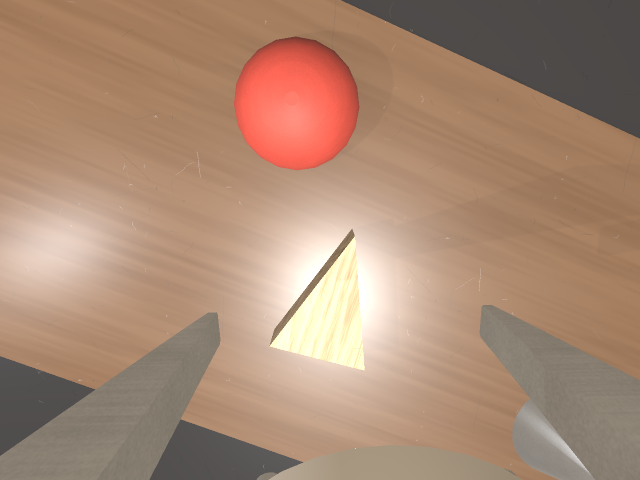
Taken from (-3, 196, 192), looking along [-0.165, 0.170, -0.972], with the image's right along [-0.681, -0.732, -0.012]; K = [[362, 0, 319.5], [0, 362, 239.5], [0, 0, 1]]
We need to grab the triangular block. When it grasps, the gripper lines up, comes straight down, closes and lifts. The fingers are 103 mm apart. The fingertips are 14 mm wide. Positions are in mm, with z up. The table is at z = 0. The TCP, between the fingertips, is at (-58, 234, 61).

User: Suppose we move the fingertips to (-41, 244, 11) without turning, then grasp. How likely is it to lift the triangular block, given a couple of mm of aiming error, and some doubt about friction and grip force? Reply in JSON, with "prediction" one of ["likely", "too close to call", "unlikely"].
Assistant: {"prediction": "likely"}

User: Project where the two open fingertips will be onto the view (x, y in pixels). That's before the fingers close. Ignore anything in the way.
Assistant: (209, 273) and (405, 267)

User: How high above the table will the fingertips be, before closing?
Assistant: 11 mm

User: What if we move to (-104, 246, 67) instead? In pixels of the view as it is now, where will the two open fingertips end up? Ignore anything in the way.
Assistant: (278, 428) and (533, 422)

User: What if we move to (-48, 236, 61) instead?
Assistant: (198, 313) and (461, 306)

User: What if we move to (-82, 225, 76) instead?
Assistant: (273, 377) and (559, 370)

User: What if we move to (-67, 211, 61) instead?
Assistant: (277, 306) and (543, 299)
